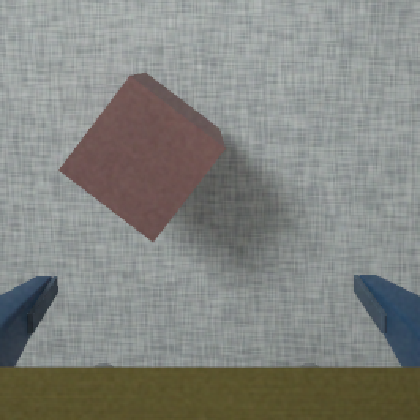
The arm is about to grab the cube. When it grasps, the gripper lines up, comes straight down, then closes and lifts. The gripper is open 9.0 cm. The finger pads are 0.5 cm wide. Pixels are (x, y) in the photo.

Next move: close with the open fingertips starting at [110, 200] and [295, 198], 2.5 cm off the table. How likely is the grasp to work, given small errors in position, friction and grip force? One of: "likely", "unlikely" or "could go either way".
unlikely
